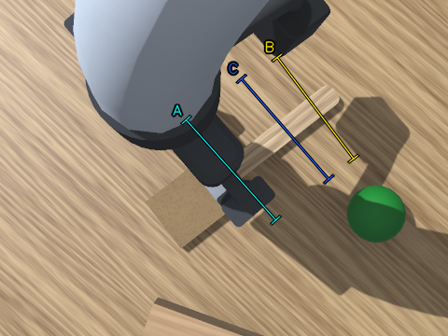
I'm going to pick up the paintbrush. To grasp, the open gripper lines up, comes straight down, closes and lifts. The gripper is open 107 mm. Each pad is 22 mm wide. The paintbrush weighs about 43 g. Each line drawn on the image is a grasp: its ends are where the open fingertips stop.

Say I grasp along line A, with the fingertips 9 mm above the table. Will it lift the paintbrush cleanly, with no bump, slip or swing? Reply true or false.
true
